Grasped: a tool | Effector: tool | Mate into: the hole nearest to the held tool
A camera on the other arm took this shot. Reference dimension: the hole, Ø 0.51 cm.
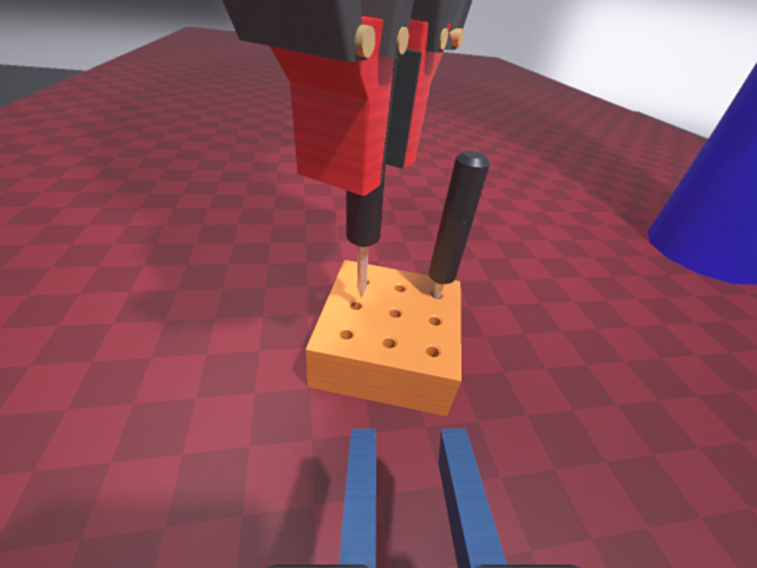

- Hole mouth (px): (356, 304)
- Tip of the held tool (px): (361, 297)
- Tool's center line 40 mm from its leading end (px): (364, 214)
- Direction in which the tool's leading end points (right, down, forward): [-0.06, 0.71, 0.70]
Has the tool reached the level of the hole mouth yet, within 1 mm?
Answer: No
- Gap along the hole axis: 0.5 cm
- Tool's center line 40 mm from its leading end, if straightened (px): (369, 209)
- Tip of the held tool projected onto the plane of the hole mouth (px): (360, 306)
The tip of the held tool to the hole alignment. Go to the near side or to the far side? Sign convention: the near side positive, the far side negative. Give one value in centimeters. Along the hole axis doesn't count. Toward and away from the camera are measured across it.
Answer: -0.1
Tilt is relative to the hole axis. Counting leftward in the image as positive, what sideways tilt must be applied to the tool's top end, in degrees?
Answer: -2°
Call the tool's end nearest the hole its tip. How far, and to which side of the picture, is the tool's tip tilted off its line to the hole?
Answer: 2° to the right
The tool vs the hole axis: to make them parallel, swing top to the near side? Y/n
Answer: No
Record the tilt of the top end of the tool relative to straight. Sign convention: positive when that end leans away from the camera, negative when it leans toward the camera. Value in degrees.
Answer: -5°
